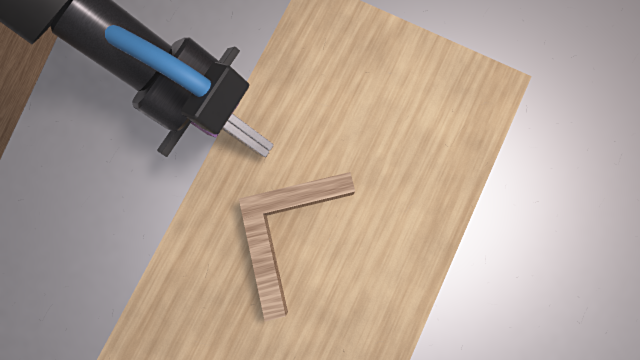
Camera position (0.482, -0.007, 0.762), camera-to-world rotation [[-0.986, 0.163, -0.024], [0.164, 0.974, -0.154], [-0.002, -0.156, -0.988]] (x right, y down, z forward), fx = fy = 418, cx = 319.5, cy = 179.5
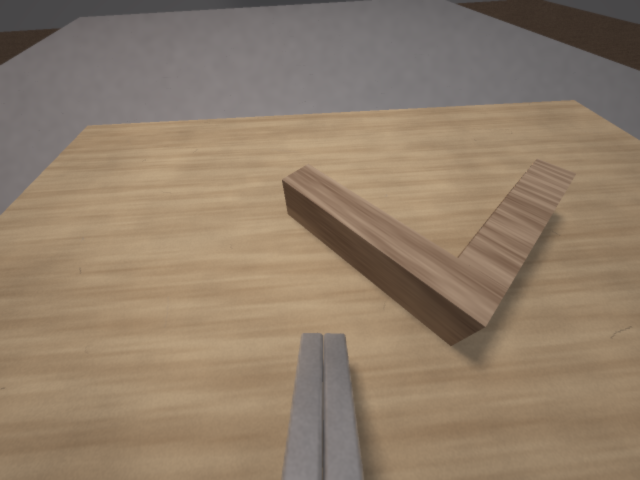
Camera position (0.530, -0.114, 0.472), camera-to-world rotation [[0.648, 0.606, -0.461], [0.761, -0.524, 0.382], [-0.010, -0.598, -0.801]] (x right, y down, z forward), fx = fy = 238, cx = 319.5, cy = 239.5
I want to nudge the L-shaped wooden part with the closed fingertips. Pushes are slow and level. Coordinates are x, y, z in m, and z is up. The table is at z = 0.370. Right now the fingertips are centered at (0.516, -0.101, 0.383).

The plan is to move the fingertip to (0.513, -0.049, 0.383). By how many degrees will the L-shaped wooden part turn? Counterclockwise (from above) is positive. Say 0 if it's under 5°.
0

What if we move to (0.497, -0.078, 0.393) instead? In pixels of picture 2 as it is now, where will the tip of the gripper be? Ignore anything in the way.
(336, 262)

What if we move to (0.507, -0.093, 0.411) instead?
(325, 280)

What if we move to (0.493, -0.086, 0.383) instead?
(315, 277)

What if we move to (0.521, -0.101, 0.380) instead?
(333, 364)

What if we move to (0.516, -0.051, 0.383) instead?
(411, 267)

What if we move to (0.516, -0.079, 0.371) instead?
(363, 318)
